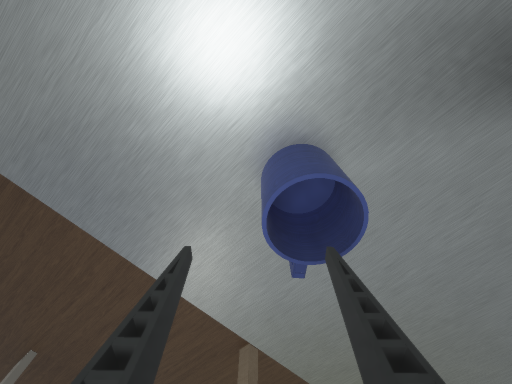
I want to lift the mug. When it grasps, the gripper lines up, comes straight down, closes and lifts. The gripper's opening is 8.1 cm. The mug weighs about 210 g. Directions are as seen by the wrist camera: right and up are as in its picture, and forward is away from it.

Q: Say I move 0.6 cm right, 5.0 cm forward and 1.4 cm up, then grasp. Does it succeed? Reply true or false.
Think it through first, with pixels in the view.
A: Open fingertips: (214, 220) and (316, 220)
Their height above the table: 7.6 cm
Way in: clear.
The fingers overlap it by 0.8 cm from their tips.
Width at the pads: 0.4 cm
Once gripped, the pads press on it about 5° from head-on.
Weight: about 210 g
Center of mass: (303, 201), 3.8 cm horizontally from the middle of where it's gripped
The pads can hold that.
Answer: true
